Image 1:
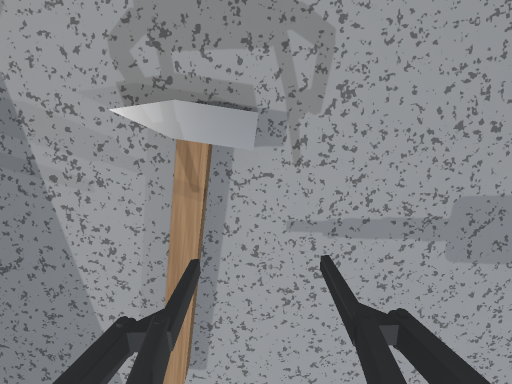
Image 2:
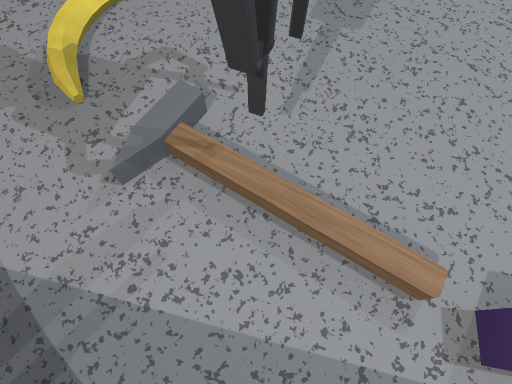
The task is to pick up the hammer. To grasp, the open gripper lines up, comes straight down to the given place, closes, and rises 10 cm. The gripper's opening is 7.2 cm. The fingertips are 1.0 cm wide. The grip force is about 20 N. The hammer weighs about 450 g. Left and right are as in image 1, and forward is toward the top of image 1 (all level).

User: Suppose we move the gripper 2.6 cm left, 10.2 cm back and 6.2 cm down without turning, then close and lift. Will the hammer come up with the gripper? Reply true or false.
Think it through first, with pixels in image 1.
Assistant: Open fingertips: (191, 329) and (269, 327)
Their height above the table: 0.7 cm
Way in: a finger hits the hammer at (183, 344).
Answer: false

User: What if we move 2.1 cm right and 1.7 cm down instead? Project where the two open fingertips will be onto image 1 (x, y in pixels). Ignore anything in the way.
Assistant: (236, 252) and (345, 249)
